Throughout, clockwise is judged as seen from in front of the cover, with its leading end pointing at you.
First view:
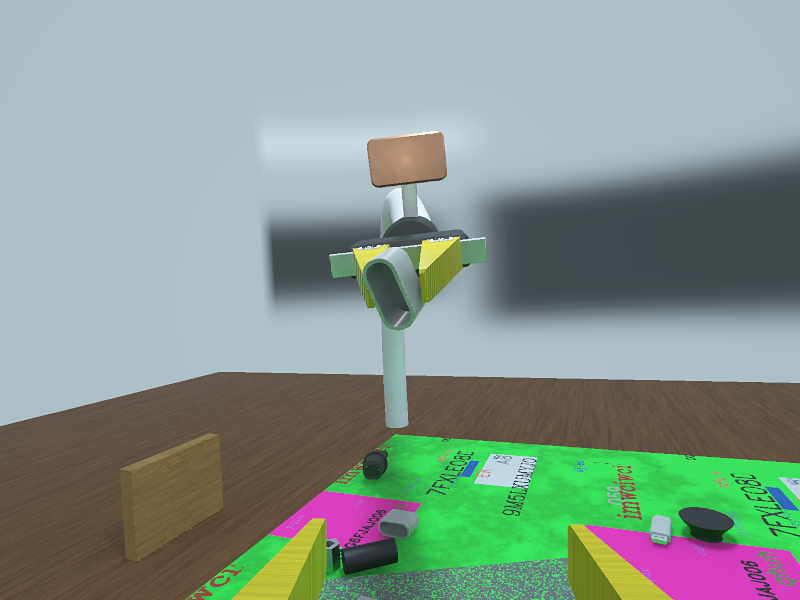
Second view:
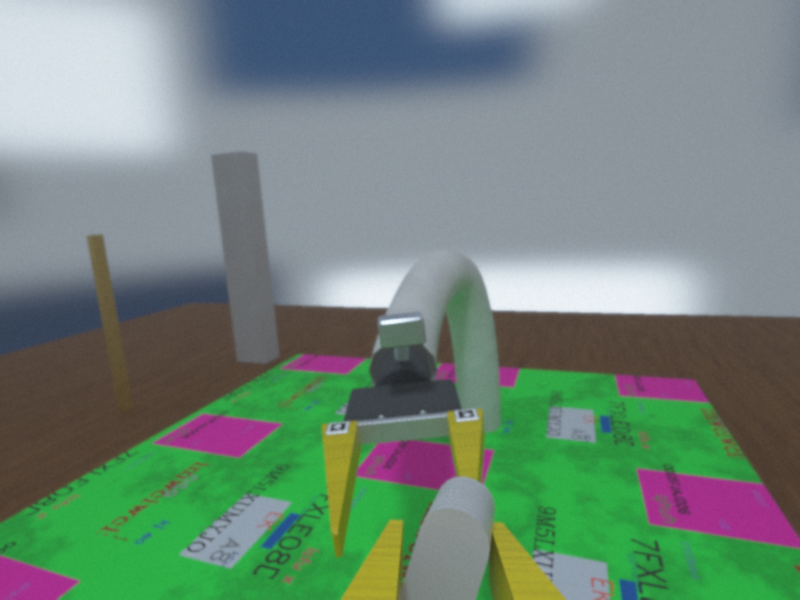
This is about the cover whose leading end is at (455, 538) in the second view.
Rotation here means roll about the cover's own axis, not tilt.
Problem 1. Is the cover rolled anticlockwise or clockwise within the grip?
anticlockwise
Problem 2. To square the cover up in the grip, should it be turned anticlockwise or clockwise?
clockwise
